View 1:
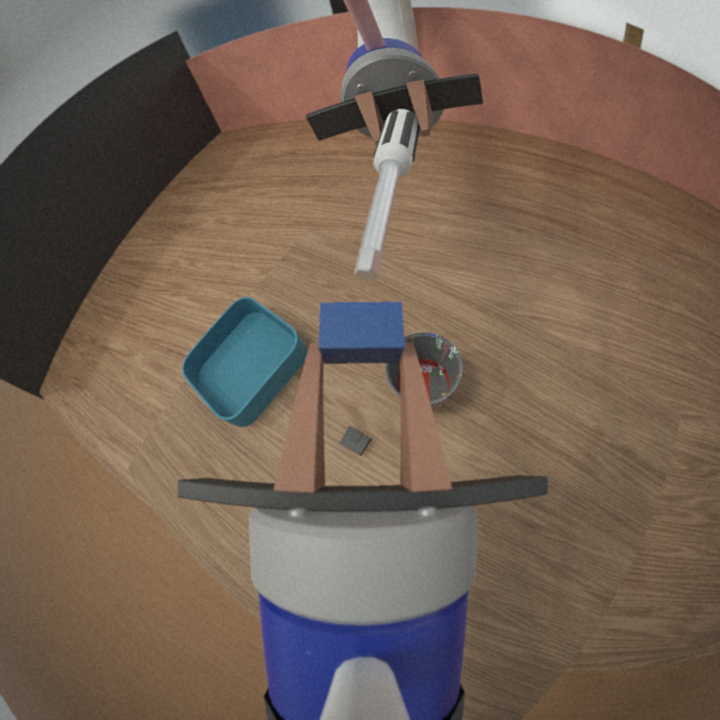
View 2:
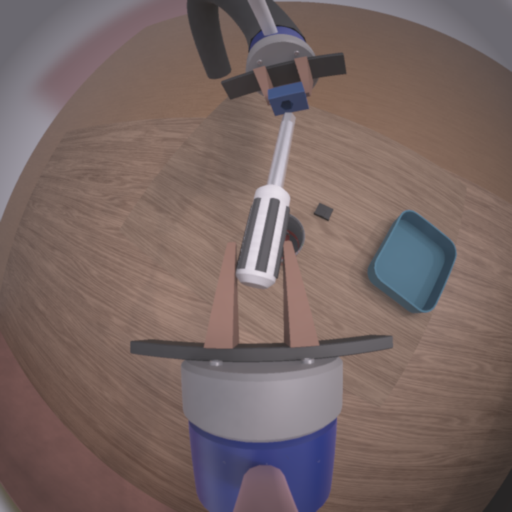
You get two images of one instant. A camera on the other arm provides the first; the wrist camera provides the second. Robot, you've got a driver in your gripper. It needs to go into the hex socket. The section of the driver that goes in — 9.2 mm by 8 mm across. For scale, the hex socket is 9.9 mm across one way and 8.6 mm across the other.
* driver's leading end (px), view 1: [365, 275]
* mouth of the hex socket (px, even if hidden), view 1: [366, 313]
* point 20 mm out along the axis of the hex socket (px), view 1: [365, 265]
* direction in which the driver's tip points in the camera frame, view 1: [-0.20, 0.93, -0.30]
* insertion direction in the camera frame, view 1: [0.01, 0.95, -0.30]
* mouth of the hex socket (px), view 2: [286, 105]
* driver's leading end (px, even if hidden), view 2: [289, 116]
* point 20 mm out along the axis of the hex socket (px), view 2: [289, 120]
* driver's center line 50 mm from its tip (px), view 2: [278, 170]
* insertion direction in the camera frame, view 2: [0.01, -0.93, 0.36]
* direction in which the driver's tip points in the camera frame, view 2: [0.20, -0.94, 0.28]
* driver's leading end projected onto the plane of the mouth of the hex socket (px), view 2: [287, 105]
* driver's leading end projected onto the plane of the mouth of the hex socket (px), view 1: [366, 313]
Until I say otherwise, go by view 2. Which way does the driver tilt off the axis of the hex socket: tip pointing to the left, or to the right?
right
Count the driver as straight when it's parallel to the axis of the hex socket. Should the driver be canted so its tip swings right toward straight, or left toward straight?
Left
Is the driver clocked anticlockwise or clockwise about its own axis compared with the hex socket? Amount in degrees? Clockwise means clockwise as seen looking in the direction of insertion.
clockwise, 10 degrees
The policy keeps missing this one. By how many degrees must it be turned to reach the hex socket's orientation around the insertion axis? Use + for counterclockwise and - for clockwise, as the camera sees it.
10°
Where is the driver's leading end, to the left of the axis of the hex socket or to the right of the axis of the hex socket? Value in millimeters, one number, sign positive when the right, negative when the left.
+0.2
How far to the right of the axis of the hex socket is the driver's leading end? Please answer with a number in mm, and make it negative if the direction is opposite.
+0.2
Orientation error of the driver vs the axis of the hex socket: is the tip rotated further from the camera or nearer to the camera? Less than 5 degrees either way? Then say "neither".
neither
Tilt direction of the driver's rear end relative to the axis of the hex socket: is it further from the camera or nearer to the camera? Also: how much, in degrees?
further, 2 degrees
